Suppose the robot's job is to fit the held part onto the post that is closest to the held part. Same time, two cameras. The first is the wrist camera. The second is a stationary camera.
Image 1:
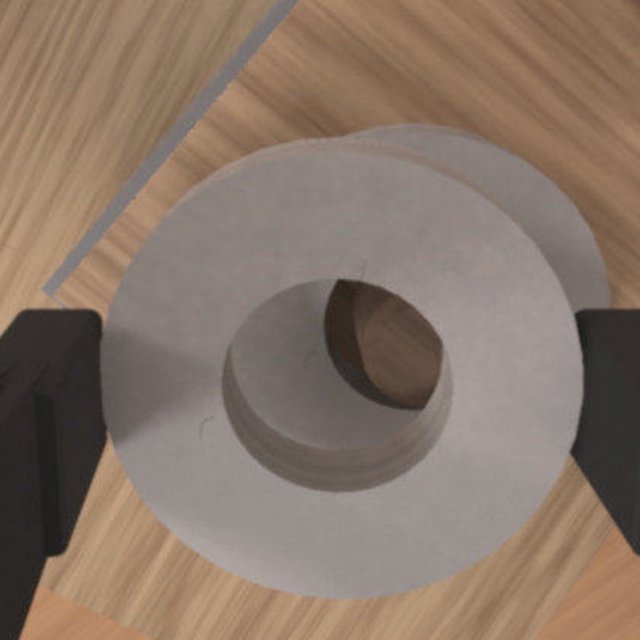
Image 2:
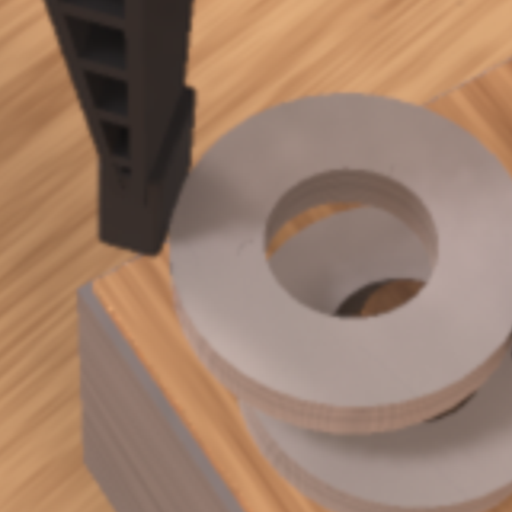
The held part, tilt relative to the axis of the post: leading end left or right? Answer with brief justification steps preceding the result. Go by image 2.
Leading end at (347, 274)
10 mm back along its center line: (351, 242)
If it were straight, that would be at (355, 243)
The difference has a component of 4.4 px left
At about 6.36 px/mm, that's 4.4 / 6.36 = 0.7 mm
Its tail end leans asin(0.7 / 10) = 4° that way, so its leading end points right
So: Right
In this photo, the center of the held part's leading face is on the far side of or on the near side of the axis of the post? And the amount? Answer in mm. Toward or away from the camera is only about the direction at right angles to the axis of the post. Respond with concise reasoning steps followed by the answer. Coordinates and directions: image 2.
Image 2: leading end at (347, 274), post at (416, 321)
Image 1: leading end at (336, 354), post at (428, 353)
Let g be the gap along the axis, d the offset away from image 2's camera, and s the offset to the right in image 2
s ≈ -13.0 mm
In image 2 it looks 3.5 mm out along the axis: 0.49 g + 0.87 d + 0.04 s = 3.5
In image 1 it looks -4.3 mm out along the axis: 0.43 g - 0.82 d + 0.38 s = -4.3
Solving: g = 5.0 mm, d = 1.8 mm
So: Far side, 1.8 mm
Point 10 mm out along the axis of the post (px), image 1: (442, 385)
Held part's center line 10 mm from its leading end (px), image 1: (336, 388)
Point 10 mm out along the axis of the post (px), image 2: (426, 292)
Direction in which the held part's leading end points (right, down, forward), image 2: [0.02, 0.46, 0.89]
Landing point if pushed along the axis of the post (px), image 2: (343, 288)
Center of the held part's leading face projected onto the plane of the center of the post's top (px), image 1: (333, 339)
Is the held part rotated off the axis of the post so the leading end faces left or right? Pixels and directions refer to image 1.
Right
